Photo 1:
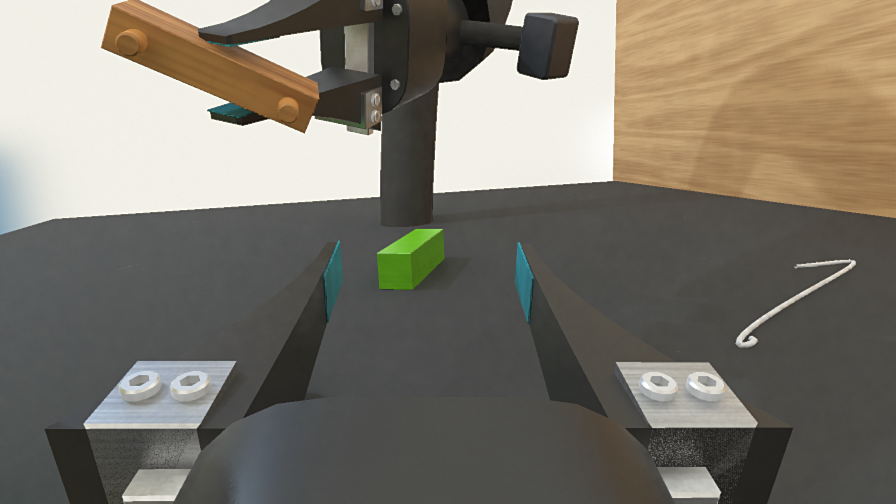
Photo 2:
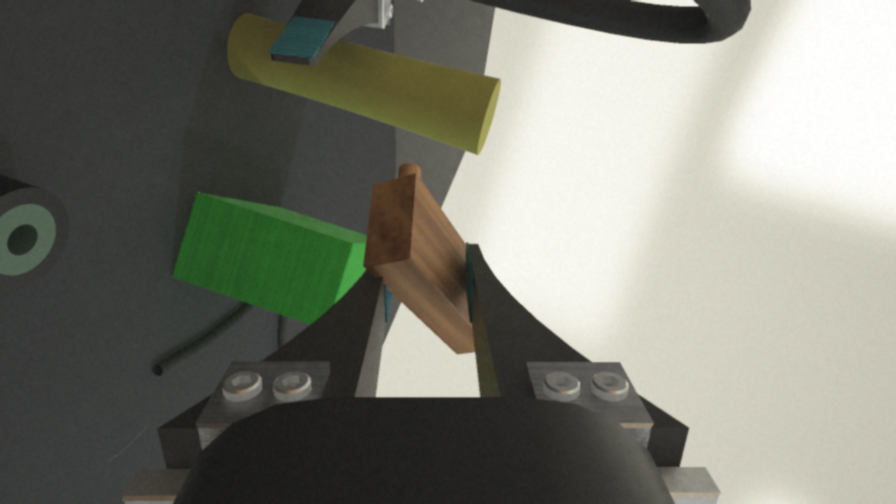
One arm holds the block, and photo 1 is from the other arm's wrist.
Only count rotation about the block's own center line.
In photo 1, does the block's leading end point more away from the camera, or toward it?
Toward
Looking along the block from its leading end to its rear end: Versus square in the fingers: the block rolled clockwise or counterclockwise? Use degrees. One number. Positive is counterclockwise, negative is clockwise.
-24
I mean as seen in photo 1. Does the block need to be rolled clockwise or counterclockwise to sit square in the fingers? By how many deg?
Counterclockwise, 24 degrees
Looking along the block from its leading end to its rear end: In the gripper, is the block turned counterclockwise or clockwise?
Clockwise
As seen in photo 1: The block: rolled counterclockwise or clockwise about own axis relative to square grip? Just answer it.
Clockwise
